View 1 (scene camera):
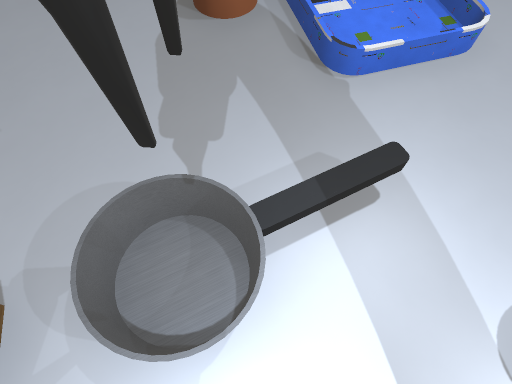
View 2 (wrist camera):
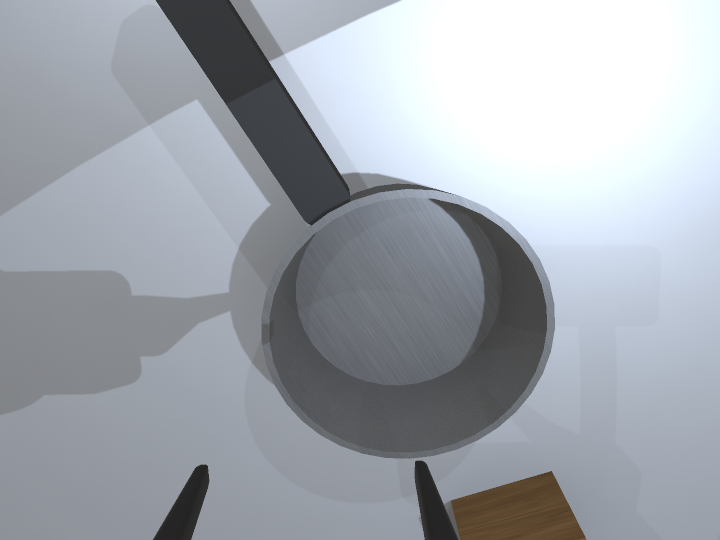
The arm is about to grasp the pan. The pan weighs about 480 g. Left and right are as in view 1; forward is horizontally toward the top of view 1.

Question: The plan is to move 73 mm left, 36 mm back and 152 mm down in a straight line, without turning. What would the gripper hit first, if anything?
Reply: The pan
